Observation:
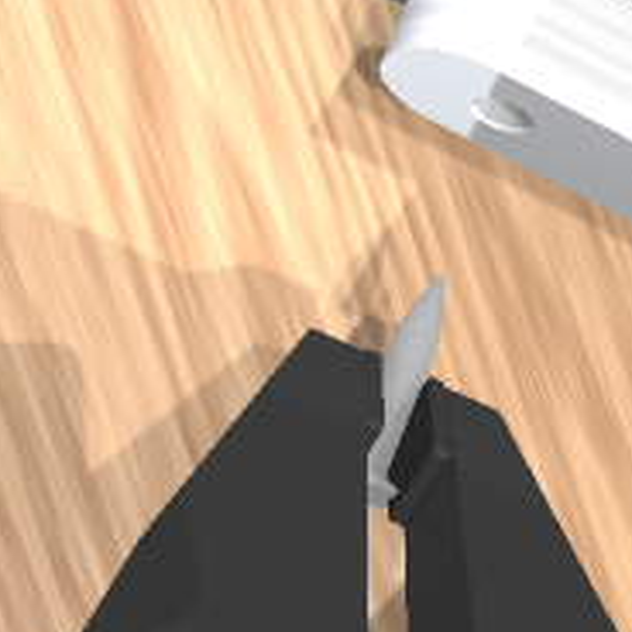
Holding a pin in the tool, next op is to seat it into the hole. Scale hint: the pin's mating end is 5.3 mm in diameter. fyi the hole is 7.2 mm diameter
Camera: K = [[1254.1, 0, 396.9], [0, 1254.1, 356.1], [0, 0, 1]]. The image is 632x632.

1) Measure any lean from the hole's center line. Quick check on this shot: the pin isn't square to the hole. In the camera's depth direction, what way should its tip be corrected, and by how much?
Toward the camera, 6°
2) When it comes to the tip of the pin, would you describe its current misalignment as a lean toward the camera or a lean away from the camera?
Away
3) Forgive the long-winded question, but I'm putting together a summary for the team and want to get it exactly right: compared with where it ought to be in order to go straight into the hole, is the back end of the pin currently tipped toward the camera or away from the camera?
Toward
